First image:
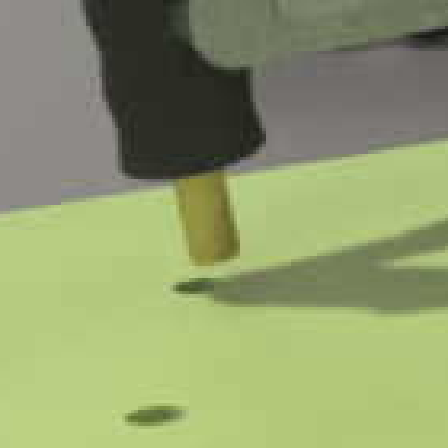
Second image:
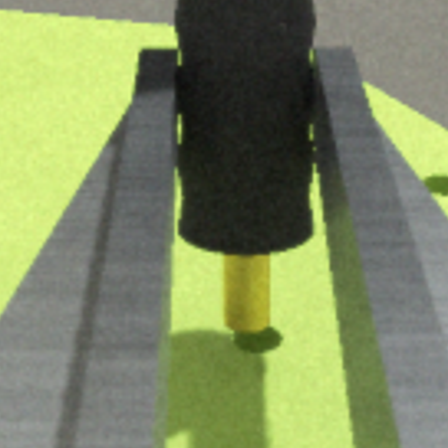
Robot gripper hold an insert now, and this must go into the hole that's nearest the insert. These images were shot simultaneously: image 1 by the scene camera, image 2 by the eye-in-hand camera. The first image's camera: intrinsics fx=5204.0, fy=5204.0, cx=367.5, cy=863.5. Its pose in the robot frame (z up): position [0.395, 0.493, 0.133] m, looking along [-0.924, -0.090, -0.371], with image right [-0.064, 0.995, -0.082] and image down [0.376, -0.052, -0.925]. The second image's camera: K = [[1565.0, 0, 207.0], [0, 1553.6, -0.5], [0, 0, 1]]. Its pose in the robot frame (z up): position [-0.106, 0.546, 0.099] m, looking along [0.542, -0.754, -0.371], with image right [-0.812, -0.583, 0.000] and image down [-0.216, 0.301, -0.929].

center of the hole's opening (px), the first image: (200,286)
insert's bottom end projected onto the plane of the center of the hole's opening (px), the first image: (218,285)
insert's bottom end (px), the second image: (246,322)
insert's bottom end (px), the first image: (215,256)
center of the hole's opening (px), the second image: (257,338)
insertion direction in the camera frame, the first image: [0.08, 0.93, 0.37]
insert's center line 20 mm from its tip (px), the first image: (166,34)
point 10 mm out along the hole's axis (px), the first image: (189,172)
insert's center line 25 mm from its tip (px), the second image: (245,68)
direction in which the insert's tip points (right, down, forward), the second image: [0.01, 0.97, 0.24]
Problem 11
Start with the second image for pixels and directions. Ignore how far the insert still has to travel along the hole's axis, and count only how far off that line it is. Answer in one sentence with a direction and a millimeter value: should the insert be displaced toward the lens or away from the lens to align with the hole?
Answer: It should be displaced 1.3 mm away from the lens.
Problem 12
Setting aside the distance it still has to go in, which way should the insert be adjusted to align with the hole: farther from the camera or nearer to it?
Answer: Farther
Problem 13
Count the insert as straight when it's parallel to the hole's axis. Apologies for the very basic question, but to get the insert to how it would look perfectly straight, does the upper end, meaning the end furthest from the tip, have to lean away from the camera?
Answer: No
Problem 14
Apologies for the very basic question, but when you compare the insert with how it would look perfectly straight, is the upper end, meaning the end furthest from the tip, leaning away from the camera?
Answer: Yes
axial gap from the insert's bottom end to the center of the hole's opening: 2.6 mm
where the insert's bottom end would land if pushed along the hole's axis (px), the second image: (246,345)
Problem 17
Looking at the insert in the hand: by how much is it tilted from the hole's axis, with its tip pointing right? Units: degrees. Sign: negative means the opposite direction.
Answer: 1
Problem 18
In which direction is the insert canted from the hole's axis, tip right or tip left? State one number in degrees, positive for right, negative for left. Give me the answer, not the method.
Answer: 1
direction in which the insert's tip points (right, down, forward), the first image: [0.19, 0.88, 0.44]
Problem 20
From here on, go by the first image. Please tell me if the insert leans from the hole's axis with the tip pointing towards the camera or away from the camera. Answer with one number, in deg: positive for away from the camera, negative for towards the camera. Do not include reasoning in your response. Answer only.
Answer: 4
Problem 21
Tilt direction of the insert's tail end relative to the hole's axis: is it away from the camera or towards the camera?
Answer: towards
